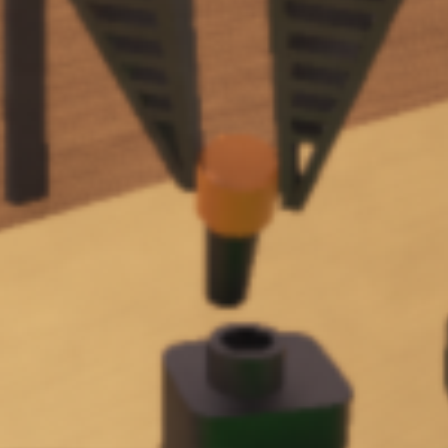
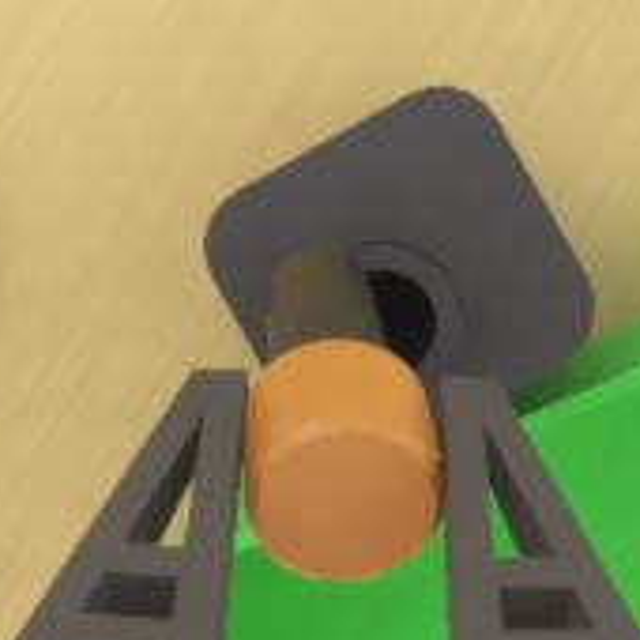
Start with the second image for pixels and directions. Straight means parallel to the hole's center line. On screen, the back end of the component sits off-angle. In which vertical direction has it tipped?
Down
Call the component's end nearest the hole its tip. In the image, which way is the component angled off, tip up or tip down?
Tip up
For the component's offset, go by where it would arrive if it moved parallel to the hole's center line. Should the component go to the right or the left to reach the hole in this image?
The right
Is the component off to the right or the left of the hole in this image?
The left
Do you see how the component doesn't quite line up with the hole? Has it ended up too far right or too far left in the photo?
It's ended up too far left.
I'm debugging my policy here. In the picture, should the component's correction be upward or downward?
Downward
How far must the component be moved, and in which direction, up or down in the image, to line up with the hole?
4.7 mm down
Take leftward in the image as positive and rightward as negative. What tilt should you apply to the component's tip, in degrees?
-7.1°
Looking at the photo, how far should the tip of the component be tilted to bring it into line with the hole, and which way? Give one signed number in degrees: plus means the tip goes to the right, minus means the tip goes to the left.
7.1°
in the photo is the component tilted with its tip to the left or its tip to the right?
left
